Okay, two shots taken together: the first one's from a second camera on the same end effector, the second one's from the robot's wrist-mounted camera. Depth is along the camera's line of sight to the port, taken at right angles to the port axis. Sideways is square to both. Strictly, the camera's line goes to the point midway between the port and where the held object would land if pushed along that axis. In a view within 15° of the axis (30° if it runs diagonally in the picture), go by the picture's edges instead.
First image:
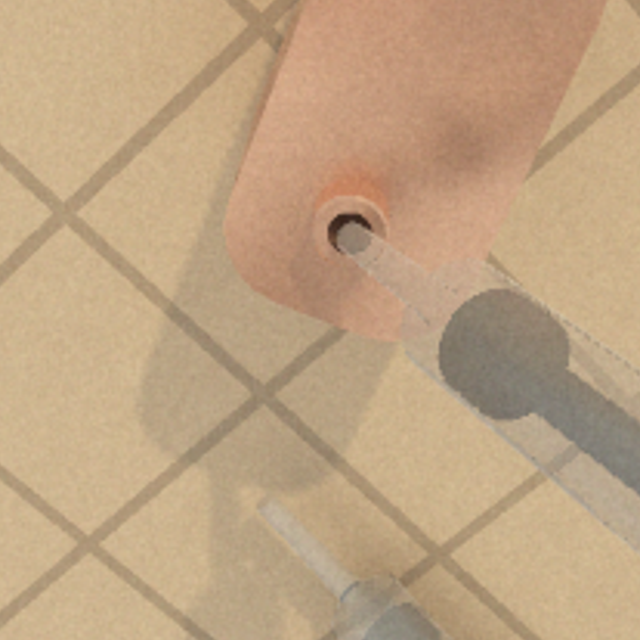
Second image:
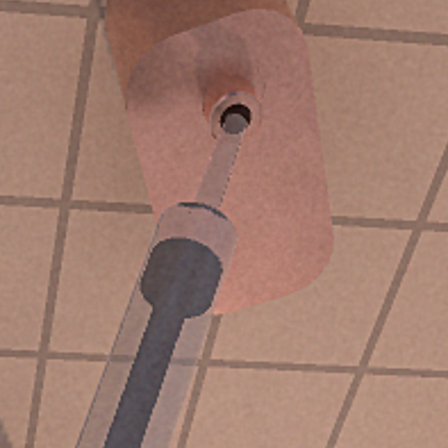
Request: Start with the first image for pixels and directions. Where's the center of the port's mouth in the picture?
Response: (349, 233)
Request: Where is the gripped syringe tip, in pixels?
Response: (350, 237)
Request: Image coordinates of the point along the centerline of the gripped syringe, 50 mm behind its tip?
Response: (597, 425)
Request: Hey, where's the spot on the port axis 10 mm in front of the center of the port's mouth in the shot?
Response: (346, 267)
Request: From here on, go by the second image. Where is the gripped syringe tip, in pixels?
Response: (236, 122)
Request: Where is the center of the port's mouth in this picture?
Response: (235, 119)
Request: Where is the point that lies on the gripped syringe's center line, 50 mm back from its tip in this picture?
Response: (152, 360)
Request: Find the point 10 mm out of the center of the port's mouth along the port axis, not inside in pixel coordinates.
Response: (246, 148)
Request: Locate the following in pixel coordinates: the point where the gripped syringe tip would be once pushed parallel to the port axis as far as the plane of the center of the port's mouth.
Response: (234, 119)
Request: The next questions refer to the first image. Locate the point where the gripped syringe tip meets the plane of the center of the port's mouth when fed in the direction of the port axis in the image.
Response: (350, 233)
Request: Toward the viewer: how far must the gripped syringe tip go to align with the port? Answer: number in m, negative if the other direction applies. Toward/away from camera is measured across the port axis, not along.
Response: 0.0000
